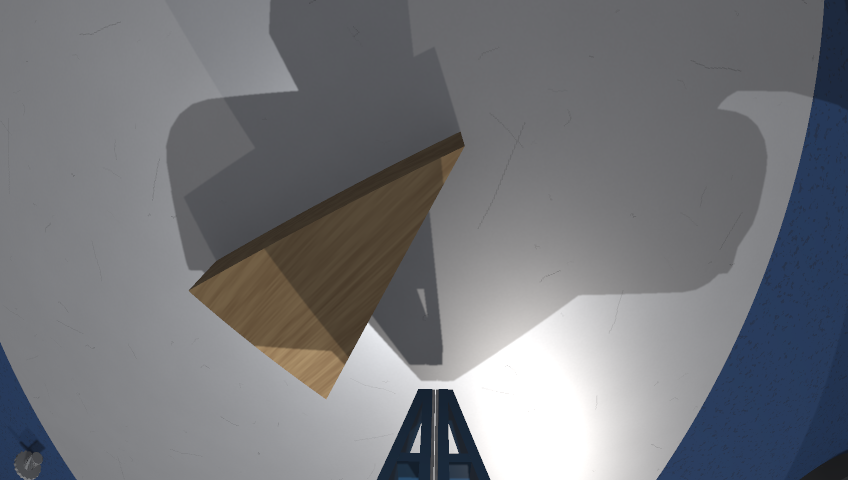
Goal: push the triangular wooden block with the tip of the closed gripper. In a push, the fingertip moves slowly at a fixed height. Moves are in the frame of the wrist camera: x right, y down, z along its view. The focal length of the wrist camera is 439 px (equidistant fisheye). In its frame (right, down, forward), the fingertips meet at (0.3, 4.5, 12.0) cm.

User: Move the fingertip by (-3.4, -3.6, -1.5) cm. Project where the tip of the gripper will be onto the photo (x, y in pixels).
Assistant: (300, 275)

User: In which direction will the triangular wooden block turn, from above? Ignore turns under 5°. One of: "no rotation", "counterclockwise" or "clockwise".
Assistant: clockwise
